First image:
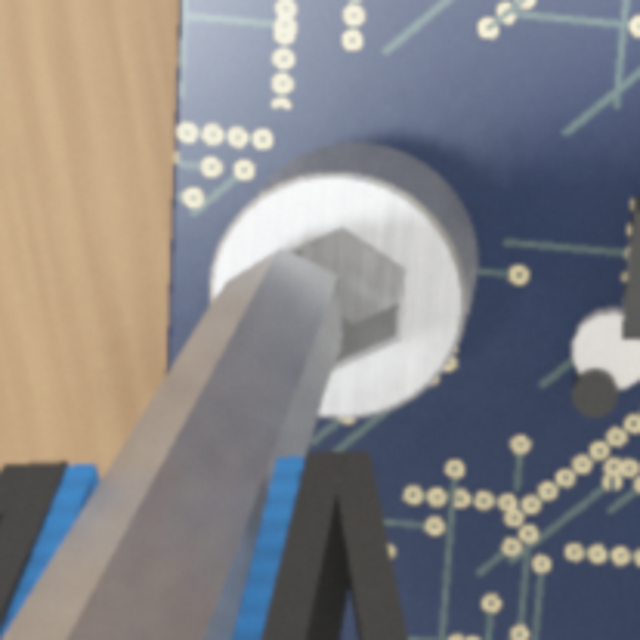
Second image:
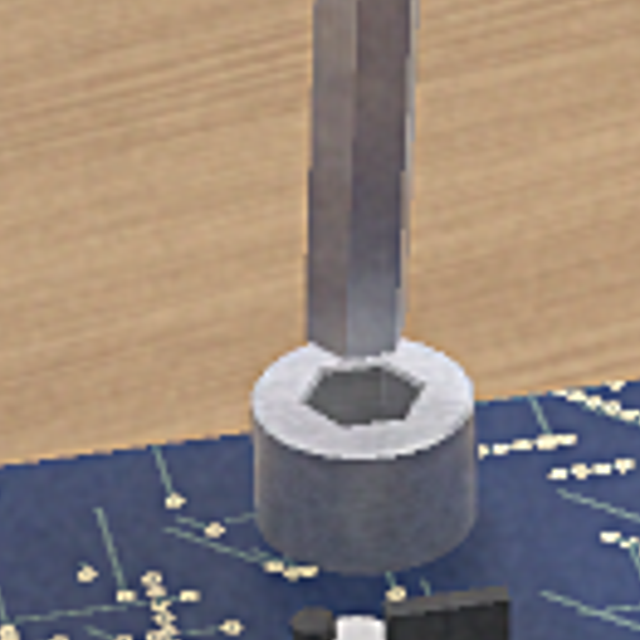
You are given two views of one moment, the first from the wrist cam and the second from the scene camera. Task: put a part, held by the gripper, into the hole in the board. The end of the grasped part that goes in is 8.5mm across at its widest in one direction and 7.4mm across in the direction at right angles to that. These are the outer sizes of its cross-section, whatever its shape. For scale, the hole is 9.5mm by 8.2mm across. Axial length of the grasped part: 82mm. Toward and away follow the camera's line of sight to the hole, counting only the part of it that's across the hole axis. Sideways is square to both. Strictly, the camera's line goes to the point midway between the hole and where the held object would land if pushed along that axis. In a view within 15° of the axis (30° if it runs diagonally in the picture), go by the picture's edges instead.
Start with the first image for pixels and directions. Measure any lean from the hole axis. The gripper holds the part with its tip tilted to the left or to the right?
The tip is tilted to the left.
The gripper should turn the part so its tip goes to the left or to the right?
So the tip goes to the right.
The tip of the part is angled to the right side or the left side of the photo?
It is angled to the left side.
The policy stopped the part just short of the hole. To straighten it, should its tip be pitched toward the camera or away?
Its tip should be pitched toward the camera.
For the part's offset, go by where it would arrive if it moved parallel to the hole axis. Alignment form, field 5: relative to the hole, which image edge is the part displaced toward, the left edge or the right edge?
Left edge
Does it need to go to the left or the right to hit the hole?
right
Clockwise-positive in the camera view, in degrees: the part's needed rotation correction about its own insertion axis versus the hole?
7.3°
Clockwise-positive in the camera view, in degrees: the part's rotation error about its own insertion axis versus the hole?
-7.3°
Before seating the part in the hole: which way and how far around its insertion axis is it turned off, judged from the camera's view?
counterclockwise 7.3°
